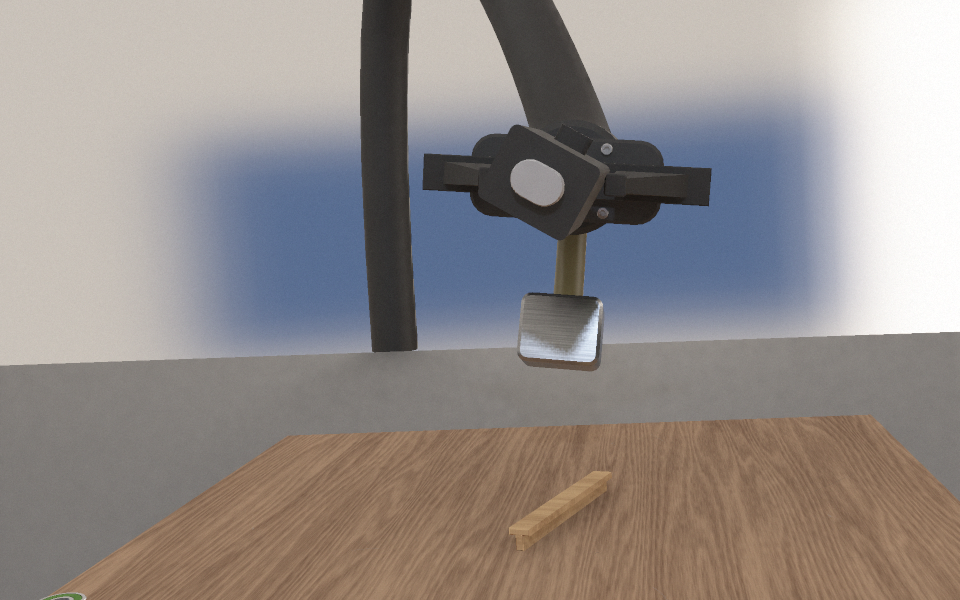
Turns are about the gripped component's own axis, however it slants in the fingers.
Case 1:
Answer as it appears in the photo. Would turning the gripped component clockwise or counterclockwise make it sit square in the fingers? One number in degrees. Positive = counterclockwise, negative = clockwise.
+25
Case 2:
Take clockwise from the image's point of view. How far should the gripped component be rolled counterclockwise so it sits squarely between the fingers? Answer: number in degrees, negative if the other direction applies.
+25
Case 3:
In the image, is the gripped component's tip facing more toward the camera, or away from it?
Toward
